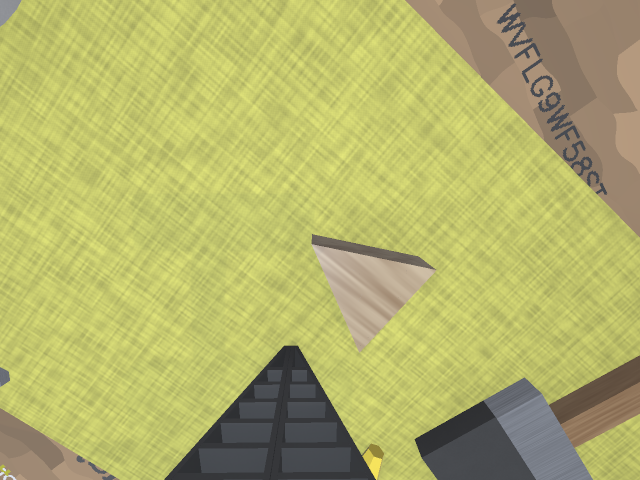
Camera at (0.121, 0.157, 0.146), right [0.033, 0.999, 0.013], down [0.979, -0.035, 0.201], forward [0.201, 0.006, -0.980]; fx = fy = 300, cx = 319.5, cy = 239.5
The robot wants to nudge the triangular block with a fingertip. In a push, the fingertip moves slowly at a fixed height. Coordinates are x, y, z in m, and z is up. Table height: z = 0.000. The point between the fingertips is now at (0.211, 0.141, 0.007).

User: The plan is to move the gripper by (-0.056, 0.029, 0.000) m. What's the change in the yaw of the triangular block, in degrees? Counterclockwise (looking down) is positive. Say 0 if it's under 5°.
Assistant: -22

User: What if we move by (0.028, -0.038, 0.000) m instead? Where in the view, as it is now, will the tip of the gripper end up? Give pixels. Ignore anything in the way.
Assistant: (221, 408)

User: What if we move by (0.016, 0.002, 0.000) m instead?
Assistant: (295, 385)

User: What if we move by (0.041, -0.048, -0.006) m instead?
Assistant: (210, 421)

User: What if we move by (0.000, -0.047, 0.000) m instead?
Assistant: (199, 361)
